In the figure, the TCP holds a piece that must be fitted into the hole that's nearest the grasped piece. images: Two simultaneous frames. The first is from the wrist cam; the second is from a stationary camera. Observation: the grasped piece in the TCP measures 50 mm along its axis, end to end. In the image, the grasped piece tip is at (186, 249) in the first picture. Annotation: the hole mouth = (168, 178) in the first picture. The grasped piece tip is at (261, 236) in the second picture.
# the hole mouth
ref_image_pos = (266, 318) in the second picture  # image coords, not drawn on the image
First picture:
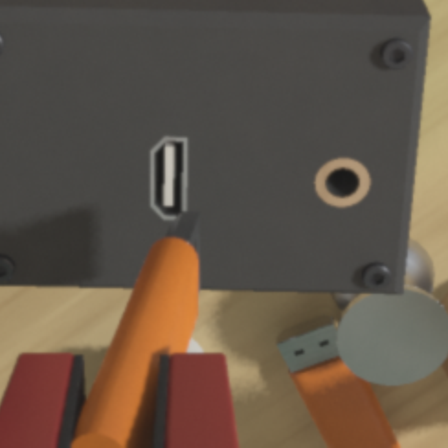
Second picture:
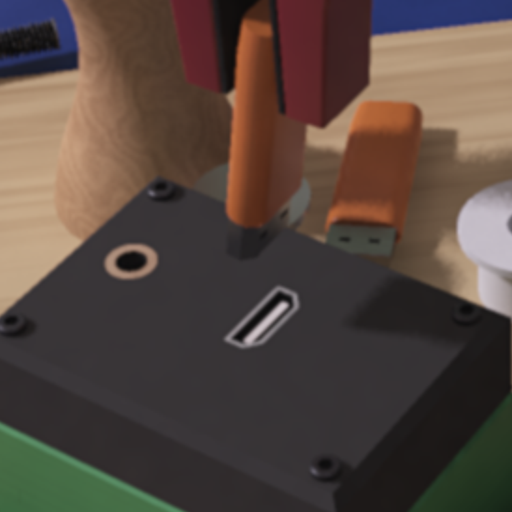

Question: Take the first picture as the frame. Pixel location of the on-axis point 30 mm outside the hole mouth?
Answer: (159, 285)
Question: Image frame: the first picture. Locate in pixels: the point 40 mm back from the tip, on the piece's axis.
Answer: (122, 424)
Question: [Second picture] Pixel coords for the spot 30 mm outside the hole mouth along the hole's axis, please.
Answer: (252, 179)
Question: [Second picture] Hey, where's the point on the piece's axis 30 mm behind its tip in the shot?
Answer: (272, 104)
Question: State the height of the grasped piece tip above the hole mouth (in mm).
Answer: 13.2 mm
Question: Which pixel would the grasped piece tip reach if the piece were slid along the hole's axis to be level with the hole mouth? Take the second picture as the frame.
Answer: (266, 295)
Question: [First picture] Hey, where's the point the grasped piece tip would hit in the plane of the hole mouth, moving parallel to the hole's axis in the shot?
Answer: (188, 205)
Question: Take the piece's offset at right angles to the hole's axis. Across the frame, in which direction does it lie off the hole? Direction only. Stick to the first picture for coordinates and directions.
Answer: right
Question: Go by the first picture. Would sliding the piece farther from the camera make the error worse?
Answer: Yes
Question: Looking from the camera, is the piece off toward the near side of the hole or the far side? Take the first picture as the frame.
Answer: Far side
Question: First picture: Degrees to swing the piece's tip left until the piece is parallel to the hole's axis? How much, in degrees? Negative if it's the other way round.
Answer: 10
